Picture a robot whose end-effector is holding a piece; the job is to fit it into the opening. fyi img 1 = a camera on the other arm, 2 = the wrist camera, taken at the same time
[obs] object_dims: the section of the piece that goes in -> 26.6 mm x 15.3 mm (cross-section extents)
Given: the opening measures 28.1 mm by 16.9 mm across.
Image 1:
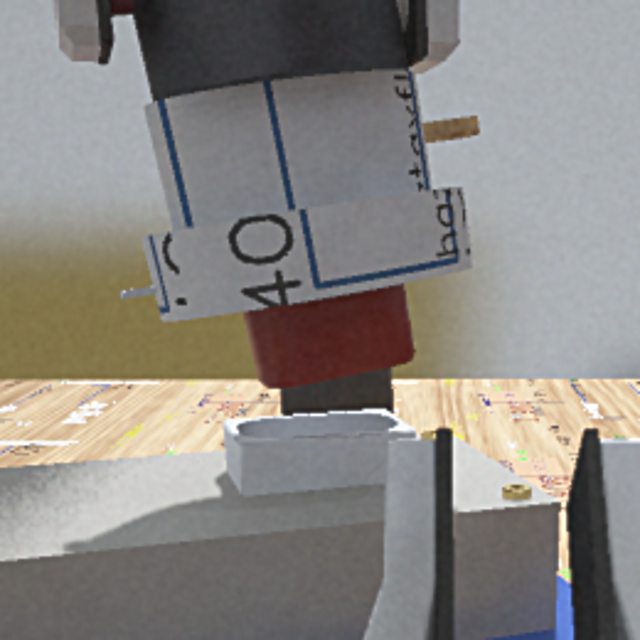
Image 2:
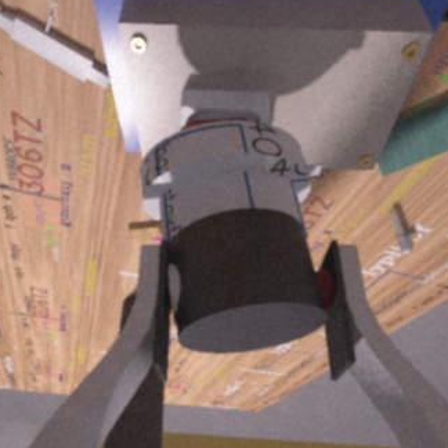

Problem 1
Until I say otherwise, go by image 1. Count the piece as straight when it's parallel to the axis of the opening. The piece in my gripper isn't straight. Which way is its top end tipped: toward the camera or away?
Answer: Away from the camera.
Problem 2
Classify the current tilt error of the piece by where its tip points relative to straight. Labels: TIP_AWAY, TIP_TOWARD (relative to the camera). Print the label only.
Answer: TIP_TOWARD
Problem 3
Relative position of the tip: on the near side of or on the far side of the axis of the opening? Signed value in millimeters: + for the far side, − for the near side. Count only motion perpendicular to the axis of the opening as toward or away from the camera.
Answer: -5
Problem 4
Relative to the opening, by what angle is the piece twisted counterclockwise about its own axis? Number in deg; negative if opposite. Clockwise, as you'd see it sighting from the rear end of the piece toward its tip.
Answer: 0.6
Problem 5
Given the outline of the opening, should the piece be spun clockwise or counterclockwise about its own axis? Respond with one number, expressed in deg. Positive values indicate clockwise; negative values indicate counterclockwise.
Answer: 0.6
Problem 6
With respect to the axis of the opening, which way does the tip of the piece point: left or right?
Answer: right
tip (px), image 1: [338, 372]
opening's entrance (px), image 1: [317, 424]
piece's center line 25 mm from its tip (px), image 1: [308, 216]
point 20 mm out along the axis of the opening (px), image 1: [312, 307]
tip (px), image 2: [217, 137]
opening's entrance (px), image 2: [224, 132]
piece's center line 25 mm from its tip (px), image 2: [227, 195]
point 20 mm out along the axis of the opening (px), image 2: [224, 171]
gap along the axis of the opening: 10 mm
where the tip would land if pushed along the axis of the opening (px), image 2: [217, 118]
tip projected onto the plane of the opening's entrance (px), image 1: [340, 430]
